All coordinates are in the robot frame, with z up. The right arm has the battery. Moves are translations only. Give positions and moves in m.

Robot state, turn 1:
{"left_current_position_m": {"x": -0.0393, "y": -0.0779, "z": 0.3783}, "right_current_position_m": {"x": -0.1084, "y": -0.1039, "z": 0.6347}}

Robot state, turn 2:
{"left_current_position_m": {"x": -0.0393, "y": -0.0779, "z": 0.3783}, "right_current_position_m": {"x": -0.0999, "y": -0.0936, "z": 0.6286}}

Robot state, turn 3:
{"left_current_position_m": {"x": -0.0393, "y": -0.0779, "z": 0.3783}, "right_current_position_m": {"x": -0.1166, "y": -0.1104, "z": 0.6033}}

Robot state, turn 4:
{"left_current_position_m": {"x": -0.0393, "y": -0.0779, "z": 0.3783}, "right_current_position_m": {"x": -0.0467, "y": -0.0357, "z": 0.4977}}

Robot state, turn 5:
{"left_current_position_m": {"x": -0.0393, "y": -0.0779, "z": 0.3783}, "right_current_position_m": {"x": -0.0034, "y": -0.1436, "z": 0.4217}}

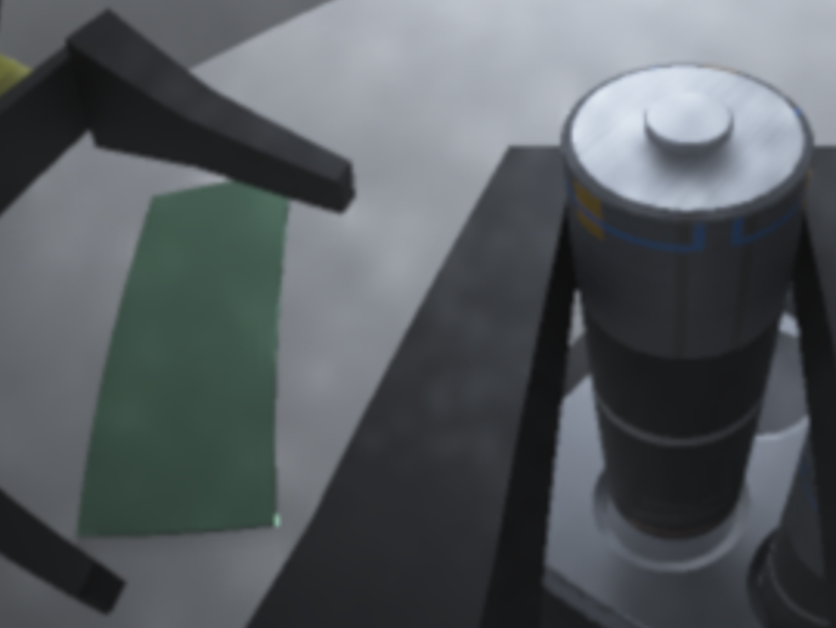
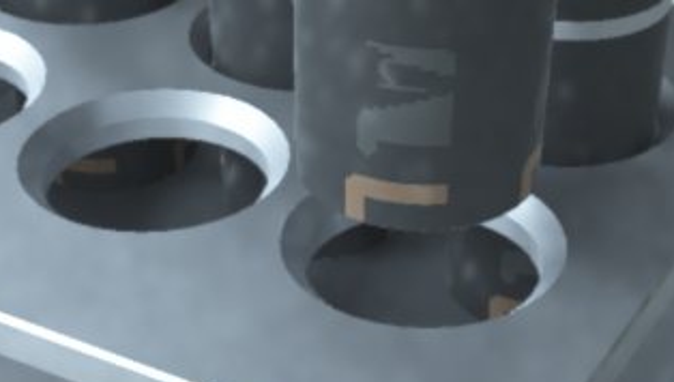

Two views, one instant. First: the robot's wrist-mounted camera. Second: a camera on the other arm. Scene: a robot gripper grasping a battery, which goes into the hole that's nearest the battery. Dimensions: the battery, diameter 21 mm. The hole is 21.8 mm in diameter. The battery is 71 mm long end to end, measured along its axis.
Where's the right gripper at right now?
{"x": -0.0034, "y": -0.1436, "z": 0.4217}
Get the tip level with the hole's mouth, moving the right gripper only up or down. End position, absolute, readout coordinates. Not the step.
{"x": -0.0034, "y": -0.1436, "z": 0.4147}
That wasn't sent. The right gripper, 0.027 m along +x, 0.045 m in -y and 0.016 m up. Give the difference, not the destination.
{"x": 0.0270, "y": -0.0450, "z": 0.0160}
